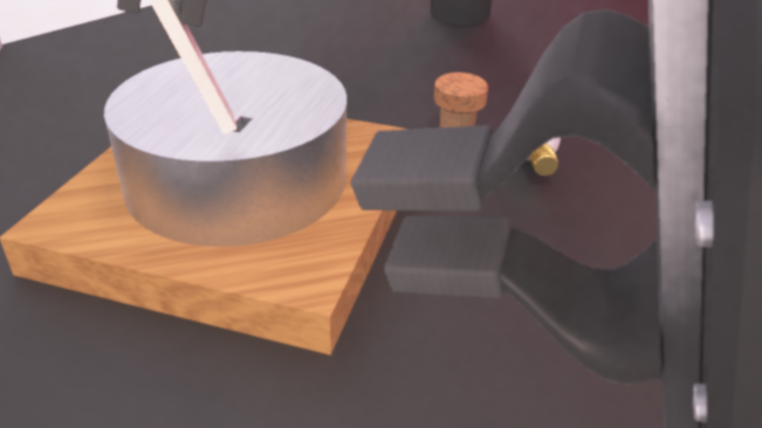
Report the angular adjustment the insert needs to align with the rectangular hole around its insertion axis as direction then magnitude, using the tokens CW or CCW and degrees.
CW 31

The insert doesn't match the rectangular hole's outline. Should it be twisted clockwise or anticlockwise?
clockwise

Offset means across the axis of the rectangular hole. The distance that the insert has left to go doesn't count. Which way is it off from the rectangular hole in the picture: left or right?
Left

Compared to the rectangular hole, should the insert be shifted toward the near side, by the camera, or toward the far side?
Toward the far side, 14.9 mm.

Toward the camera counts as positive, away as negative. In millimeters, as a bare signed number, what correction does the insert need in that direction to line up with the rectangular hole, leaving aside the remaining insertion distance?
-14.9

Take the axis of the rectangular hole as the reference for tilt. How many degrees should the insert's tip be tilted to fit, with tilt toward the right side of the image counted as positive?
-19°

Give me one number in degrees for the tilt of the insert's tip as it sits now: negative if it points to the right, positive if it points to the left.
-19°
